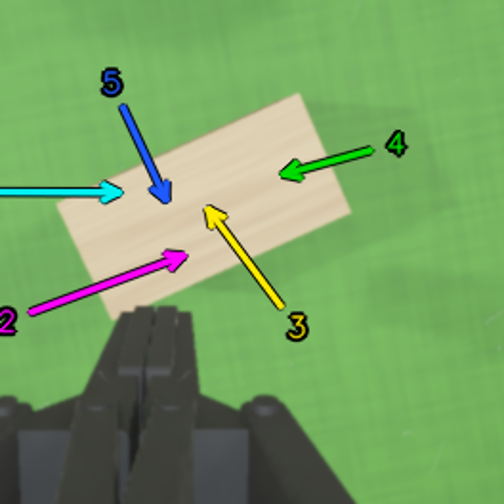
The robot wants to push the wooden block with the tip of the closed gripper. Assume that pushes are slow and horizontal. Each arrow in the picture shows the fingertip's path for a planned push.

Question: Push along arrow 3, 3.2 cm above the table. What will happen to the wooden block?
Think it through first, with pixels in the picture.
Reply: The push goes from (280, 306) to (208, 209).
In the picture, it goes mostly up.
The center of mass is at (203, 199).
The push's line passes through the center of mass.
Pushing up, through the center of mass, slides it with almost no turn.
Answer: It slides along with almost no turn.
